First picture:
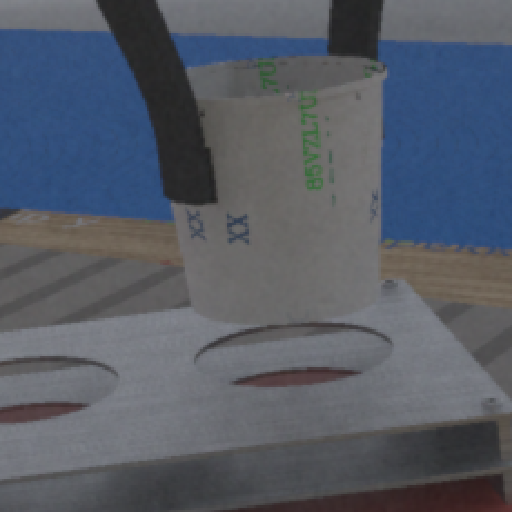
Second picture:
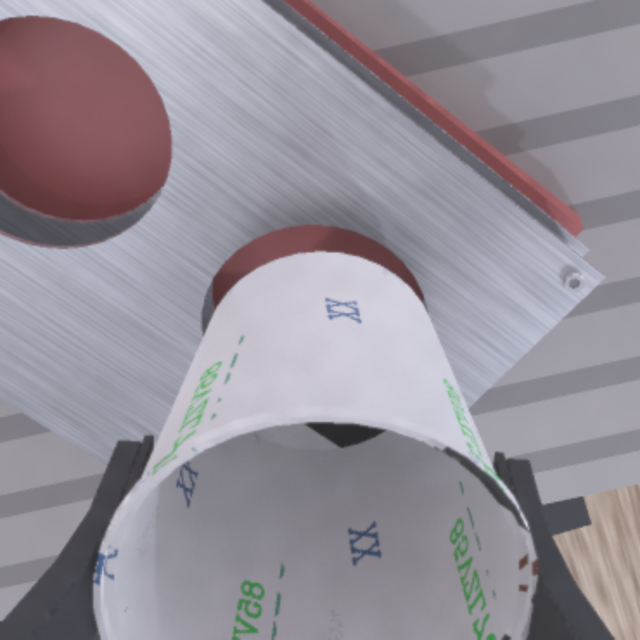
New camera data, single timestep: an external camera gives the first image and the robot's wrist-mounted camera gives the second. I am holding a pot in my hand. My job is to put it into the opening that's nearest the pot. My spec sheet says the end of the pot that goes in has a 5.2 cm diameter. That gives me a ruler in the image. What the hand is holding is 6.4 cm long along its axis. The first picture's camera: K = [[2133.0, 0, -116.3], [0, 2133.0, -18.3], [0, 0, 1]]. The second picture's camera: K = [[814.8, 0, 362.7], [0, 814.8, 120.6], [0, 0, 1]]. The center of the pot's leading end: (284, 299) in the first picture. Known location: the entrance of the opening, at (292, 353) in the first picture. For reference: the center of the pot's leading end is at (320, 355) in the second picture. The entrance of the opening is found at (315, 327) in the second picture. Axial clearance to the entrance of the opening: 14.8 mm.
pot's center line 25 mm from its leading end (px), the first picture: (276, 212)
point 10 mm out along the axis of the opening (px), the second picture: (313, 351)
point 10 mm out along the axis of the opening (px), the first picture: (288, 318)
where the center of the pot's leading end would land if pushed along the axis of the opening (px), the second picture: (323, 319)
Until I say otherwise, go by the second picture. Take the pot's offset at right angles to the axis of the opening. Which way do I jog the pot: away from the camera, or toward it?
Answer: away
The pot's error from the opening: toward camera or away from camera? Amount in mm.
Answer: Toward camera, 2.5 mm.
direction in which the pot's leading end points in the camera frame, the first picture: [0.11, 0.99, 0.10]
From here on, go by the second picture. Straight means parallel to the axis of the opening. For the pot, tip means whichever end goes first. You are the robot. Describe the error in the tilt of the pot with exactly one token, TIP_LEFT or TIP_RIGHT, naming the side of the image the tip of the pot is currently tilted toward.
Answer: TIP_LEFT
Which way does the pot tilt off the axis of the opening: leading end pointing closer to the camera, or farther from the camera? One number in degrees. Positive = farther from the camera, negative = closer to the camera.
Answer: 1
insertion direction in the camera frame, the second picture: [0.00, -0.32, 0.95]
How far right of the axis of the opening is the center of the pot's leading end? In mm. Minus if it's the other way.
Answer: 1.8
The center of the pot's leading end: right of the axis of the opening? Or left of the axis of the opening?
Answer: right
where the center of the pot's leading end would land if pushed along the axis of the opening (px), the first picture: (290, 349)
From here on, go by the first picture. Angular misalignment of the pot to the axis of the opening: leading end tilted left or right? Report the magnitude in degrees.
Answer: 1° left
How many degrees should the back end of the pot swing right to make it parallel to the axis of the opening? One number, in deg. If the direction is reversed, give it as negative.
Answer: -1
